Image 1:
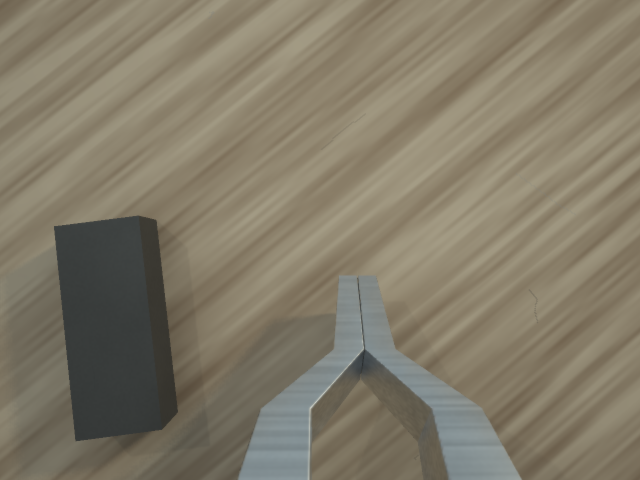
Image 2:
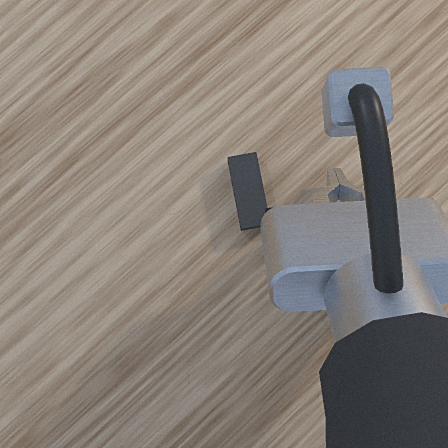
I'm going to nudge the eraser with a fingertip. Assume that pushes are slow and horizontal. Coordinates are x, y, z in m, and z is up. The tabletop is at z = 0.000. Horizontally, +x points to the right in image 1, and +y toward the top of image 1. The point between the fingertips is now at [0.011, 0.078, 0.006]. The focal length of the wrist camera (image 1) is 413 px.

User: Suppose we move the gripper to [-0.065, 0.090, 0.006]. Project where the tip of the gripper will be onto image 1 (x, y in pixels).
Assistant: [64, 246]

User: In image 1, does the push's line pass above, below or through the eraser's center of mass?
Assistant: Above it

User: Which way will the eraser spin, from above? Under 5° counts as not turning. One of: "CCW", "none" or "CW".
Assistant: CCW

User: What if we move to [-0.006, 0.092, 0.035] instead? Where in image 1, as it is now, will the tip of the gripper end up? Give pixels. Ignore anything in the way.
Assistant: [278, 228]

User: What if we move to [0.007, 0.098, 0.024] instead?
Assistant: [346, 203]
